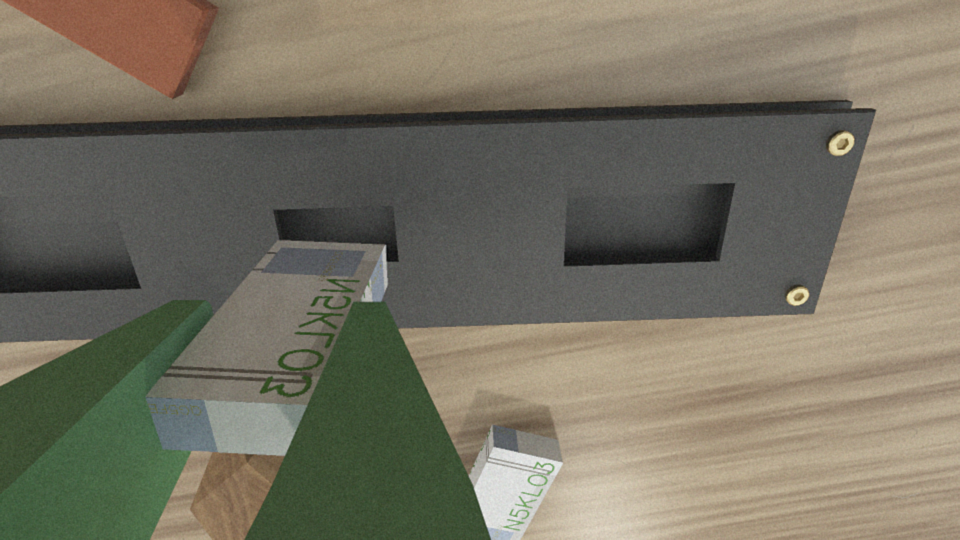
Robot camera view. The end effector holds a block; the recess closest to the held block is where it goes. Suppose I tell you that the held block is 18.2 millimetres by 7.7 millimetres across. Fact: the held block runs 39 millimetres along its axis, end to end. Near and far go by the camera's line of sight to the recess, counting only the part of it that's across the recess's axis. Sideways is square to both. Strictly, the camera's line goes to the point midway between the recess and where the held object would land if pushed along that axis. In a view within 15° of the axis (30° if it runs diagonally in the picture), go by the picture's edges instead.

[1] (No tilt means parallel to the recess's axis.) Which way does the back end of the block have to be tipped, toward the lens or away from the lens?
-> Toward the lens
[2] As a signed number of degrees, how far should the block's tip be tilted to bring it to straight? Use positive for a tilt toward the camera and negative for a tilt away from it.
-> -2°
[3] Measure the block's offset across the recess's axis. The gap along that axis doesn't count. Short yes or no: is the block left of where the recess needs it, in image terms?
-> No
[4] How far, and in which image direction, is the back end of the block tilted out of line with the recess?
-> 4° to the left
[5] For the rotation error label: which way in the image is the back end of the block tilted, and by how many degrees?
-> Left, 4°
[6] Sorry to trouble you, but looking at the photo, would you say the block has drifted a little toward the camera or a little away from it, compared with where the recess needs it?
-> toward
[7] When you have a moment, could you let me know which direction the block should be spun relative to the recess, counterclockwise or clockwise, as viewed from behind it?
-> Counterclockwise
